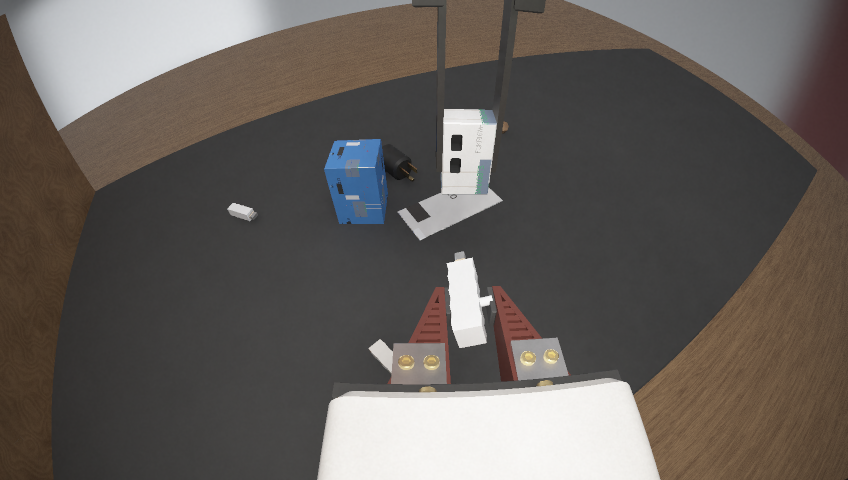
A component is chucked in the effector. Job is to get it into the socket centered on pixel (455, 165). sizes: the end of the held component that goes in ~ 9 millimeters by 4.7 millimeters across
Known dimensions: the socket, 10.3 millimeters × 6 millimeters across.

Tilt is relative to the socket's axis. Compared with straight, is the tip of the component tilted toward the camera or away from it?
The tip is tilted 10° away from the camera.
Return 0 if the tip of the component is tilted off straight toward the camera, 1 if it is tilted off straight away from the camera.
1
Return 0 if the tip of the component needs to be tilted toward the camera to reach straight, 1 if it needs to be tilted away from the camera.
0
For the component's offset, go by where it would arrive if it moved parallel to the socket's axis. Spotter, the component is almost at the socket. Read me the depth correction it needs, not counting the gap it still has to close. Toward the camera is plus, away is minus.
+12 mm
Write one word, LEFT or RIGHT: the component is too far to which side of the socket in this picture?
LEFT
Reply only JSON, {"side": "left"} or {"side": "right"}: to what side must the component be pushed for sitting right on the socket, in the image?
{"side": "right"}
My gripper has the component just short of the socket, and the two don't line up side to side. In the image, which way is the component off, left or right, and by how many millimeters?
Left, 2 mm
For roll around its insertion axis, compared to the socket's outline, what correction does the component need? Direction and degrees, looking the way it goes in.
Clockwise 16°
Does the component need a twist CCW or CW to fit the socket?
It needs a 16° twist CW.
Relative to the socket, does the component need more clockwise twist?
Yes.
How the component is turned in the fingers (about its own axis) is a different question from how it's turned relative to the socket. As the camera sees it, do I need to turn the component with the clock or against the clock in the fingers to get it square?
with
